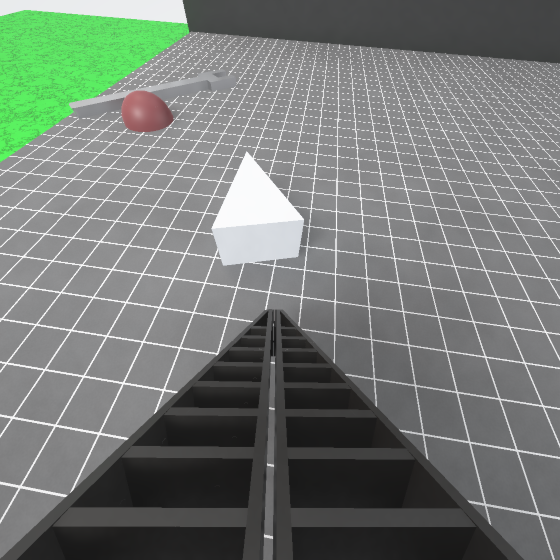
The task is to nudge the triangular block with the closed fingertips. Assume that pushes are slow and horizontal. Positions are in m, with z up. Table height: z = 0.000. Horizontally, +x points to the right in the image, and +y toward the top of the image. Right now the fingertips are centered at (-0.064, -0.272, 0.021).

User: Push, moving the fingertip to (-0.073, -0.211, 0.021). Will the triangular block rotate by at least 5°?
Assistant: No
